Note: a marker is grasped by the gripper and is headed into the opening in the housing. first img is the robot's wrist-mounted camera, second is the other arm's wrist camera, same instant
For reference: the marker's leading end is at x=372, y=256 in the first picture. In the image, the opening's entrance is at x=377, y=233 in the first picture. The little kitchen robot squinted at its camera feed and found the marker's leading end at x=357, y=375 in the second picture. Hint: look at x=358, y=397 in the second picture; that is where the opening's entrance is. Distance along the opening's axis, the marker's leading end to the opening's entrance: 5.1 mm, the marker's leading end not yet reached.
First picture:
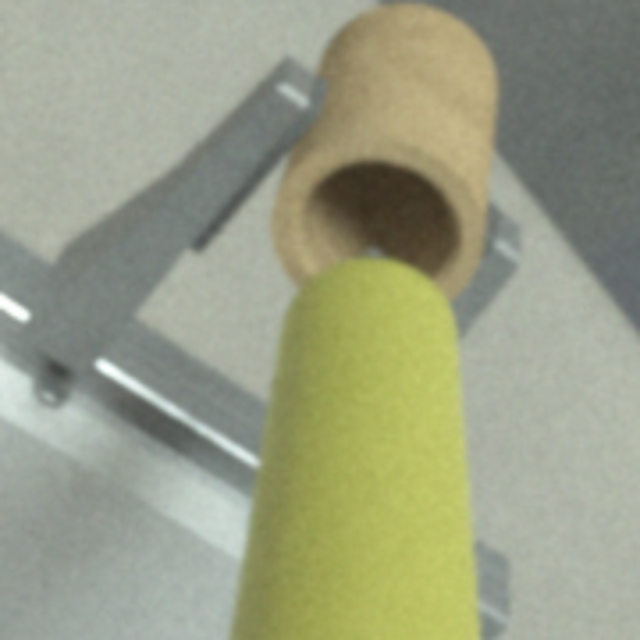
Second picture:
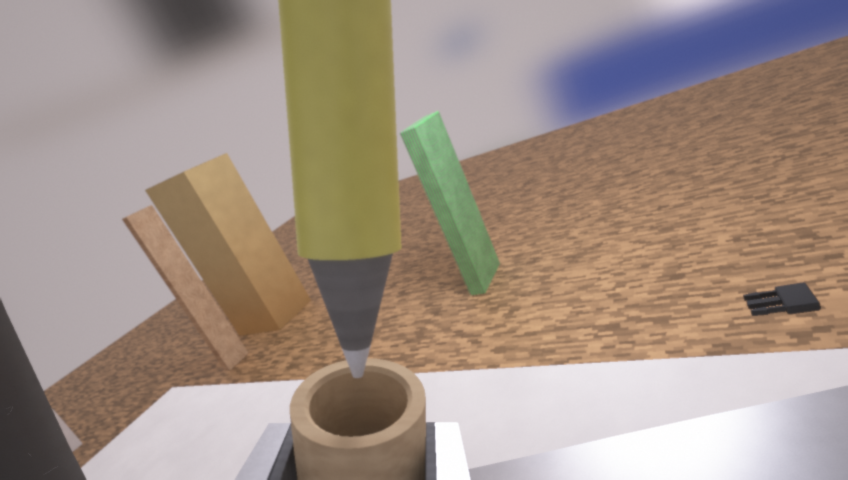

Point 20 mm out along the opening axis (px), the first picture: x=358, y=324
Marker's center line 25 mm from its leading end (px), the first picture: x=368, y=343
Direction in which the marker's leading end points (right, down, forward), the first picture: [-0.10, -0.34, 0.94]
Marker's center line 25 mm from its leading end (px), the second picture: x=350, y=244
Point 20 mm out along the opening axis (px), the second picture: x=353, y=304
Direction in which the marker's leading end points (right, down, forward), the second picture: [0.03, 0.99, 0.16]
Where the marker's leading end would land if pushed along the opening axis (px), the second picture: x=359, y=397
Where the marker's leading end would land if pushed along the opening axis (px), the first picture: x=377, y=235
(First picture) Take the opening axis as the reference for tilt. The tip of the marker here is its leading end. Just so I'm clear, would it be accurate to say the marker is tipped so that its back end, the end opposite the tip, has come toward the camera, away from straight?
Yes
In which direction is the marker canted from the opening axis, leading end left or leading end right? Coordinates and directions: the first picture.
Left
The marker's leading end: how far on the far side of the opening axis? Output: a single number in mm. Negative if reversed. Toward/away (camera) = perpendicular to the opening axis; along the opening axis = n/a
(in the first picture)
0
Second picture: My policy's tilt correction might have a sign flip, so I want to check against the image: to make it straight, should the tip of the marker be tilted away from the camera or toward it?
The tip should be tilted away from the camera.
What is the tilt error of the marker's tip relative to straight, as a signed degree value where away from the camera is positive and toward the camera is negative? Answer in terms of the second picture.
-11°
